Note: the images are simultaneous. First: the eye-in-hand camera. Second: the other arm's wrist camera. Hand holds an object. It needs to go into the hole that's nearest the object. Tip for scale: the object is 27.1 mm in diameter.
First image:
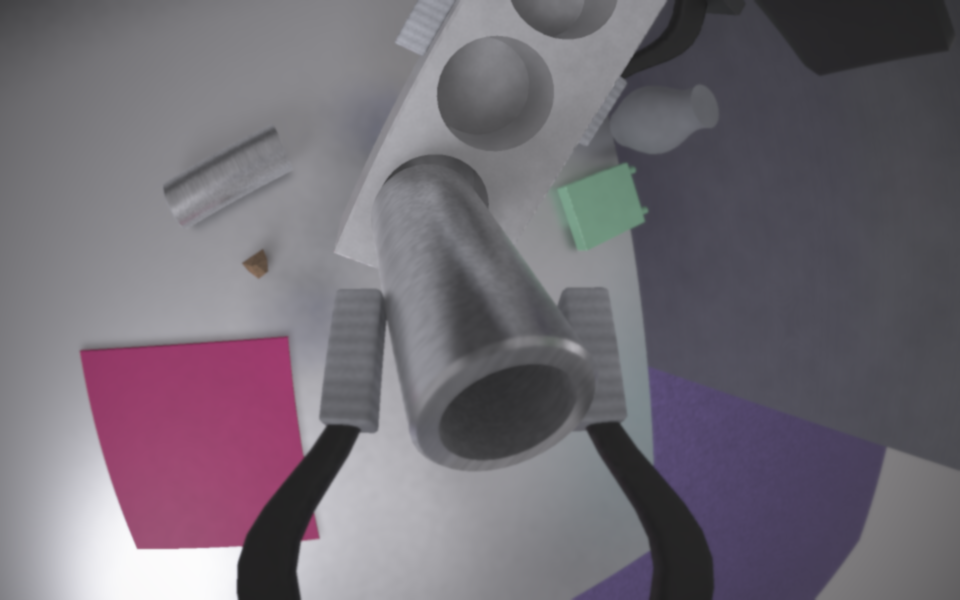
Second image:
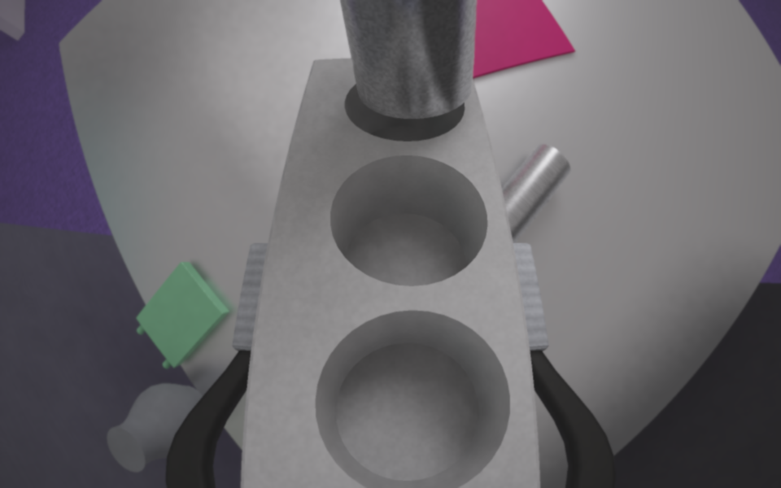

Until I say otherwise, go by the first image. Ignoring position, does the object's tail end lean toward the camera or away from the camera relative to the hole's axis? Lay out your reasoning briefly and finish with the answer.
If it were straight, the object would be seen about 23° from end-on
It's seen about 26° from end-on
Its tail end leans 26 - 23 = 3° away from the camera, so its tip points toward the camera
Final answer: away
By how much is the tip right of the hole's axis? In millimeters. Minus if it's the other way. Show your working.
Tip at (425, 216), hole at (433, 208)
Gap along the axis ≈ 4.6 mm
Pushed straight in, it lands at (423, 209)
Its miss has a component of 9.3 px left
Scale that way ≈ 3.88 px/mm
Offset = 9.3 / 3.88 = 2.4 mm
Final answer: -2.4
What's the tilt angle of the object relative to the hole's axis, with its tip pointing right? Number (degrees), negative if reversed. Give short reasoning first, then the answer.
Tip at (425, 216)
50 mm back along its center line: (480, 348)
If it were straight, that would be at (455, 340)
The difference has a component of 22.3 px right
At about 6.47 px/mm, that's 22.3 / 6.47 = 3.4 mm
Its tail end leans asin(3.4 / 50) = 4° that way, so its tip points left
Final answer: -4
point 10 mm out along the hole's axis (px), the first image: (437, 223)
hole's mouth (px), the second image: (404, 100)
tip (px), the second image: (414, 83)
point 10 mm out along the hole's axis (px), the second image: (406, 66)
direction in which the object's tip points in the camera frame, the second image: [0.09, 0.50, 0.86]
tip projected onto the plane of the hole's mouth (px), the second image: (413, 98)
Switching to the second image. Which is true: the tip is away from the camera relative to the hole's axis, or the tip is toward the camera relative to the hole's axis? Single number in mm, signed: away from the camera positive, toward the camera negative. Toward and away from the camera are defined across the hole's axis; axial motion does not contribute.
1.3
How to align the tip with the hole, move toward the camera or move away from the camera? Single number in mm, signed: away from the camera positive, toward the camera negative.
-1.3
